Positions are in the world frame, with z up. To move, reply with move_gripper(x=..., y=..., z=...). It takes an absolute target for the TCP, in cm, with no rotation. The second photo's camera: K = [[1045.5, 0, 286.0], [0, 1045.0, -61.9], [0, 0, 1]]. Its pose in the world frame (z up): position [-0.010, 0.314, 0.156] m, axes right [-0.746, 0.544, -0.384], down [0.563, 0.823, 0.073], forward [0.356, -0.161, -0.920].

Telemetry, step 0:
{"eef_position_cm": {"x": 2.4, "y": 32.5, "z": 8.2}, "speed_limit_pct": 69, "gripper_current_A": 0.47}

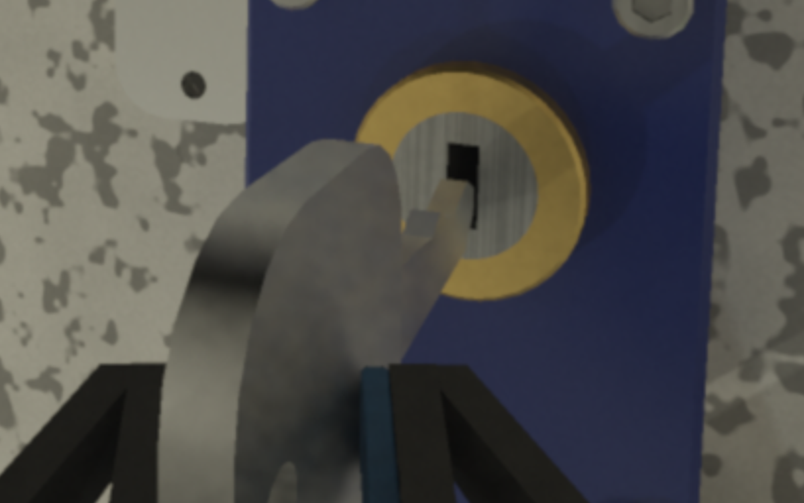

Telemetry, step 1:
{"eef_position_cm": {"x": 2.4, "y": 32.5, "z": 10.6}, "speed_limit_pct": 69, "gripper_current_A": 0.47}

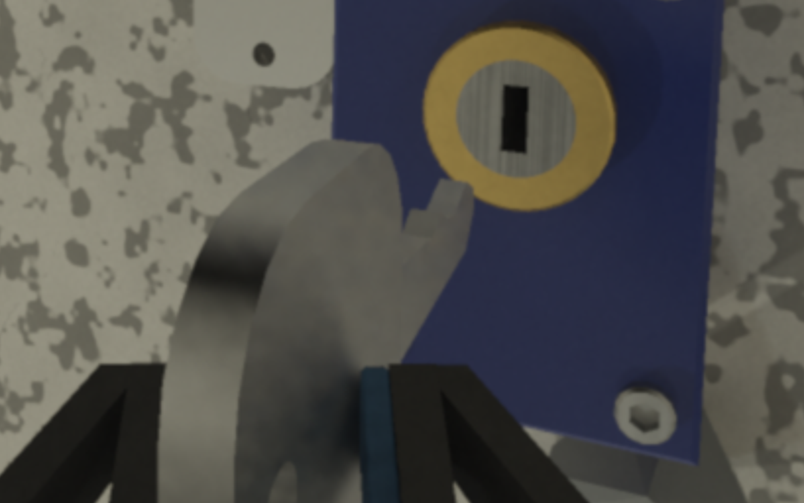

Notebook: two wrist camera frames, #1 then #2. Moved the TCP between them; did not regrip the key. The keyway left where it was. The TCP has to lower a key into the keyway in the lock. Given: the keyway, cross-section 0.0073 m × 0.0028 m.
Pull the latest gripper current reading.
0.47 A
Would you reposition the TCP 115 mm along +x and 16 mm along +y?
move_gripper(x=13.9, y=34.1, z=10.6)
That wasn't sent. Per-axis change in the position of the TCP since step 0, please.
{"x": 0.0, "y": 0.0, "z": 2.4}
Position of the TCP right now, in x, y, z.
{"x": 2.4, "y": 32.5, "z": 10.6}
